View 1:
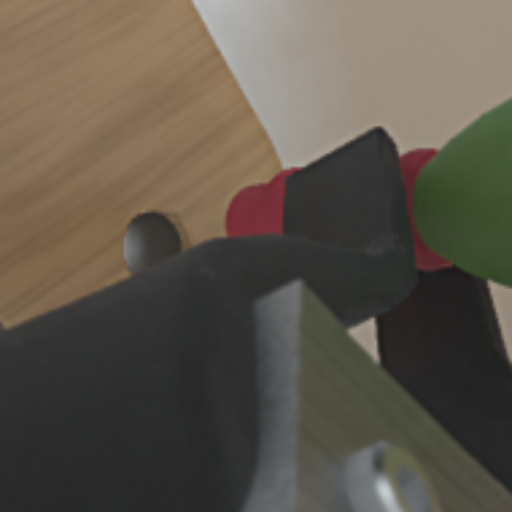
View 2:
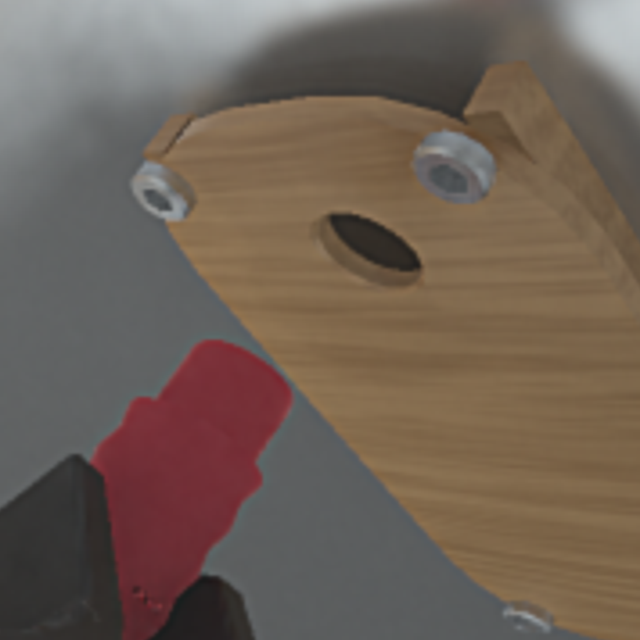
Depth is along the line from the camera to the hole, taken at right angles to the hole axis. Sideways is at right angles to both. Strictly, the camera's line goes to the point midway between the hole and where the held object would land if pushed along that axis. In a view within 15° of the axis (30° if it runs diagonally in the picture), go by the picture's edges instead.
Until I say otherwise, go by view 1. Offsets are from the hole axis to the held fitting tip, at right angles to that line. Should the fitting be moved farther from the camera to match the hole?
No

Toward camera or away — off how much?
3.8 mm away from the camera.

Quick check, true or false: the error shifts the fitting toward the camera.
False

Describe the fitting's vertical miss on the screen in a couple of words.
Too far up

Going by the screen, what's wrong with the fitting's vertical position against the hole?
It's high

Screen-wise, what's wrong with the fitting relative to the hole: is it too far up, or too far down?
It's too far up on the screen.
